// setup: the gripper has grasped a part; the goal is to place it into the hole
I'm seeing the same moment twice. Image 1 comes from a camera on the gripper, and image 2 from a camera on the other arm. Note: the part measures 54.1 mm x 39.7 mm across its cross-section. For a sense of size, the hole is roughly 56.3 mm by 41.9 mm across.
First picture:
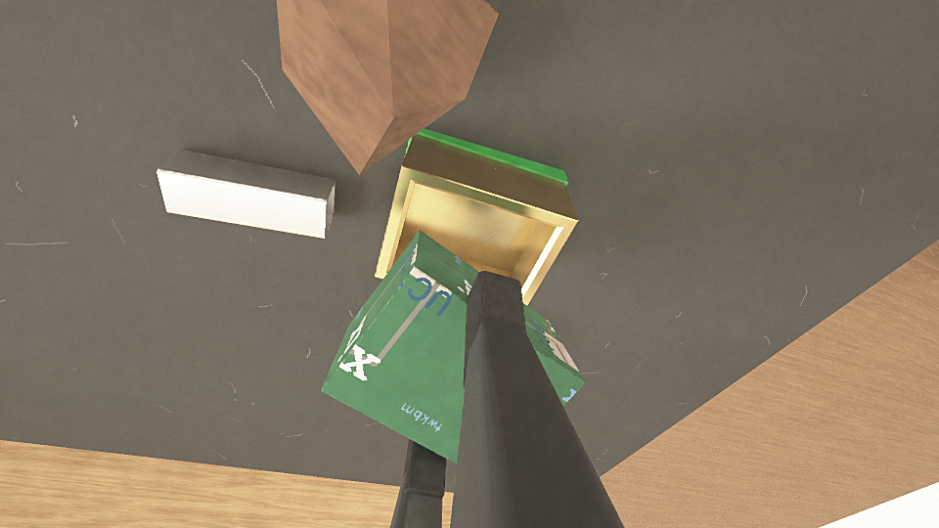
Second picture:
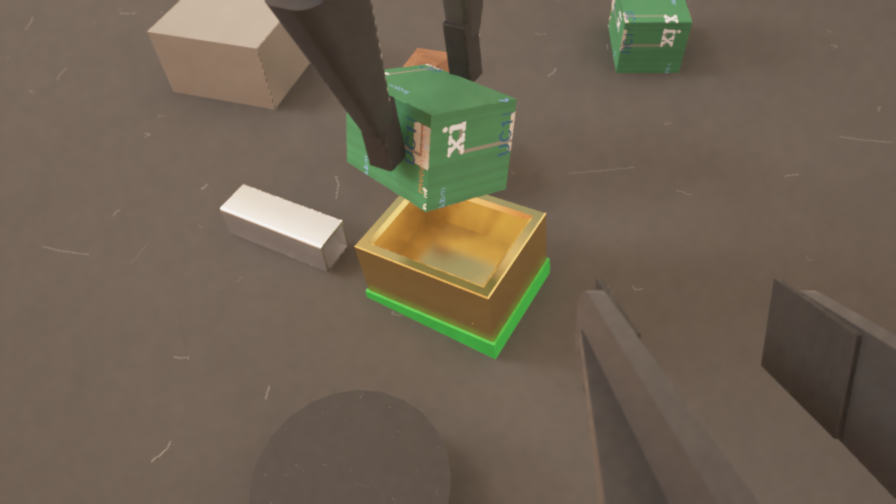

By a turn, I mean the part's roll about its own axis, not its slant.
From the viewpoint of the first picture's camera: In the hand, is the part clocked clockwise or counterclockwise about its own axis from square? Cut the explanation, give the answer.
clockwise
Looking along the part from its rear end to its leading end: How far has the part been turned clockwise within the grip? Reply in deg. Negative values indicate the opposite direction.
20
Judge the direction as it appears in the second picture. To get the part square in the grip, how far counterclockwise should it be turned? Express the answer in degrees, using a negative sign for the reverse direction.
20
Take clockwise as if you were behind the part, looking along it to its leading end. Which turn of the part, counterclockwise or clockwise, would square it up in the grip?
counterclockwise
